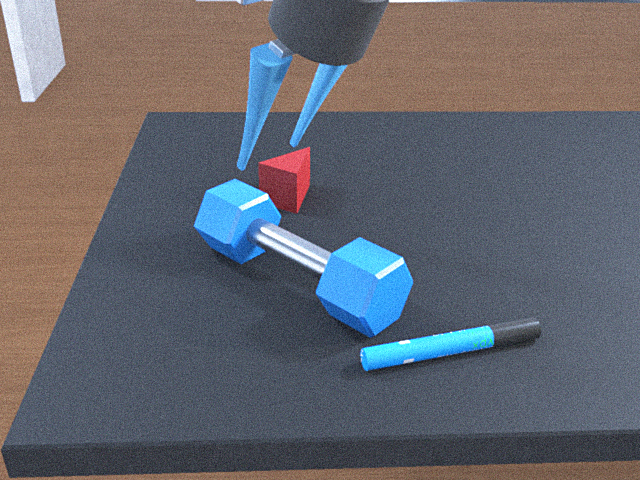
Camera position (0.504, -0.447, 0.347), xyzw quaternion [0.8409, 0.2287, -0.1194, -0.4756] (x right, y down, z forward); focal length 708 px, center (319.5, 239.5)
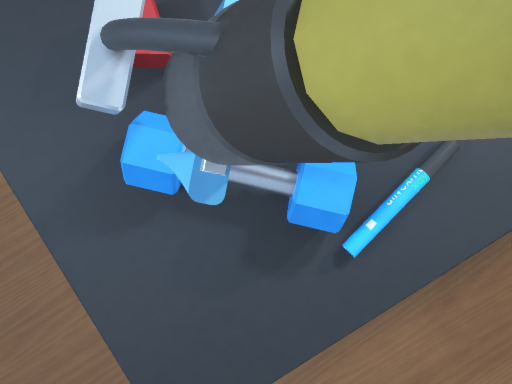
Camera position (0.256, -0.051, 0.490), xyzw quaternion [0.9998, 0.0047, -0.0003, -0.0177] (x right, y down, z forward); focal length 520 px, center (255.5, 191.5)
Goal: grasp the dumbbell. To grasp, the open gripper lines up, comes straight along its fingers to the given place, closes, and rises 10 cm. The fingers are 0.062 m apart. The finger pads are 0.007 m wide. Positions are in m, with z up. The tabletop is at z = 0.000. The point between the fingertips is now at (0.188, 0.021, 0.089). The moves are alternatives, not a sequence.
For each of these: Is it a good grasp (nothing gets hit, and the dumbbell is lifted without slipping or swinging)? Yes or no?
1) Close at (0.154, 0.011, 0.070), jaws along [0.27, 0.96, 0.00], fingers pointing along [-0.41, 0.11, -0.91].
No
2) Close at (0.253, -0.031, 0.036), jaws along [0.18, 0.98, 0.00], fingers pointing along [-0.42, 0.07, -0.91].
No
